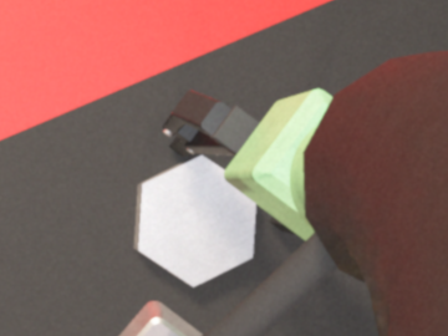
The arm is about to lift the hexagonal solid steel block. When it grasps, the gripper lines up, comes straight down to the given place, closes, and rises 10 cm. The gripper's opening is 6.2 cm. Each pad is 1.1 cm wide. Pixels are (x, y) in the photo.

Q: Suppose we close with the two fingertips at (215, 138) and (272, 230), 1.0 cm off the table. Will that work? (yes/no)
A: no
